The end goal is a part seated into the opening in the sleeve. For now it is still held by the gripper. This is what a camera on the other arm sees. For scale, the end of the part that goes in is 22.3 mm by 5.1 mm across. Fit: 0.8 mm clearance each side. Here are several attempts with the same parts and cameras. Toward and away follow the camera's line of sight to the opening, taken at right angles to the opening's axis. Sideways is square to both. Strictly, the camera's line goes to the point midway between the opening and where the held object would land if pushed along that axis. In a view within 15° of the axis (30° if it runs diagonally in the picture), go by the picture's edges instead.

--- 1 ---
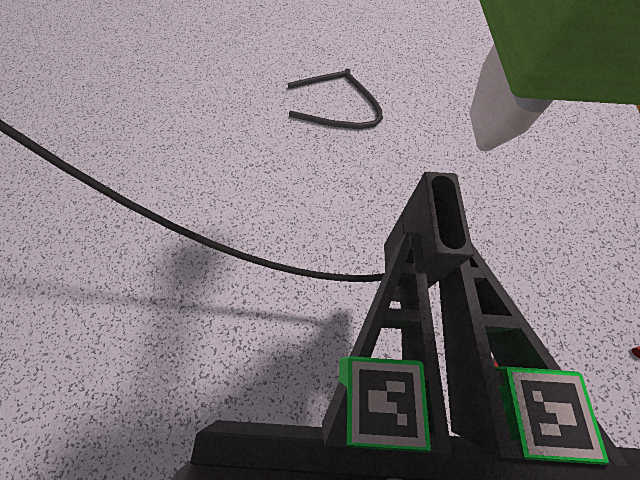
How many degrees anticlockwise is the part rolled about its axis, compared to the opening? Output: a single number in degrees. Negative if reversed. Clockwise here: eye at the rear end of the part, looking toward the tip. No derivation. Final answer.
-2
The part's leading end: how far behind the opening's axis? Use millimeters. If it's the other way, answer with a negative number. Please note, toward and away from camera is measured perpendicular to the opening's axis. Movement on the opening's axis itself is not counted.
7.6
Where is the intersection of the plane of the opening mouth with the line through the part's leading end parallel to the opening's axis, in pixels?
(443, 182)
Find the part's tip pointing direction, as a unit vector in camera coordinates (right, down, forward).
[0.00, 0.44, 0.90]

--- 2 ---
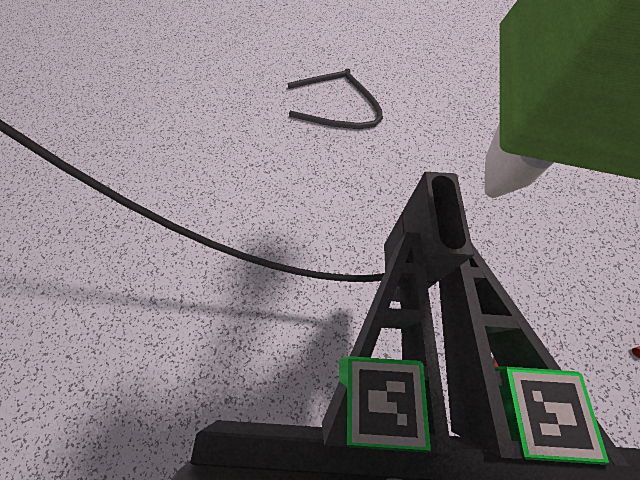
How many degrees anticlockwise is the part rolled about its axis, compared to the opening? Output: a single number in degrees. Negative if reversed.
-14
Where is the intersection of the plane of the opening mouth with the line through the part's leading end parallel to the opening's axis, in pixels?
(458, 211)
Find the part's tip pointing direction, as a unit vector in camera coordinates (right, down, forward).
[0.01, 0.48, 0.88]
